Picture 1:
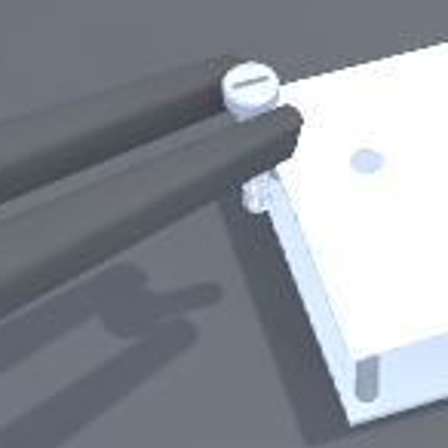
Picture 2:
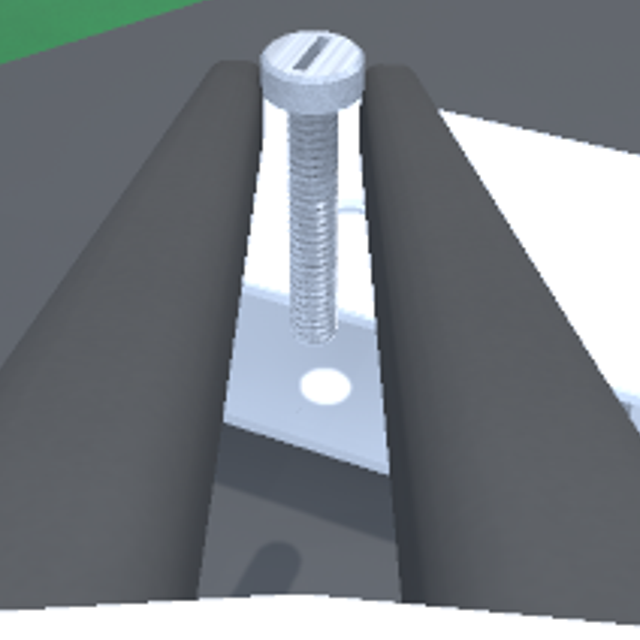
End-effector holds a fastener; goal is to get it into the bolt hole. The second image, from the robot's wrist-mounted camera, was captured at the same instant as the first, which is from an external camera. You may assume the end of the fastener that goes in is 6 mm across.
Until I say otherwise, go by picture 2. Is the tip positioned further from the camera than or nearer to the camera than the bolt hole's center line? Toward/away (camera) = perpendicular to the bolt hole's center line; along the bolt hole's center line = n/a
nearer
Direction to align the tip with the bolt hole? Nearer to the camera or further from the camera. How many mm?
further, 26.5 mm
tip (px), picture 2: (314, 331)
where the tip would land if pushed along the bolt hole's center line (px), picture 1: (257, 207)
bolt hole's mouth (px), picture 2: (351, 216)
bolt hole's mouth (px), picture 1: (366, 158)
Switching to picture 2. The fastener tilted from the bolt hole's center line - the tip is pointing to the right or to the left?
right
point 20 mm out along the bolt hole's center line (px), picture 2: (356, 97)
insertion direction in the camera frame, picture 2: [-0.03, 0.87, 0.48]
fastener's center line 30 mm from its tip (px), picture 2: (313, 129)
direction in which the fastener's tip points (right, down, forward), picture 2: [0.00, 0.87, 0.48]
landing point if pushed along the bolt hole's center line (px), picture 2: (314, 342)
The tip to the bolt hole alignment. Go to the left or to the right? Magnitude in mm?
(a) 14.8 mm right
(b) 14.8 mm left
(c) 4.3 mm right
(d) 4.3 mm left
c
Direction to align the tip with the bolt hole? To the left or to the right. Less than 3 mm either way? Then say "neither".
right
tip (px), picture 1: (257, 202)
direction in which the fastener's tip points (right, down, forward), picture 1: [0.01, 0.72, 0.70]
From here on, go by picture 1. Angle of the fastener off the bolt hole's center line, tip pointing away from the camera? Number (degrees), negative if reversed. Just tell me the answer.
-1
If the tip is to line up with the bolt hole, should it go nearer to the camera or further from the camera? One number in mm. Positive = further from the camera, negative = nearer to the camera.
+13.0
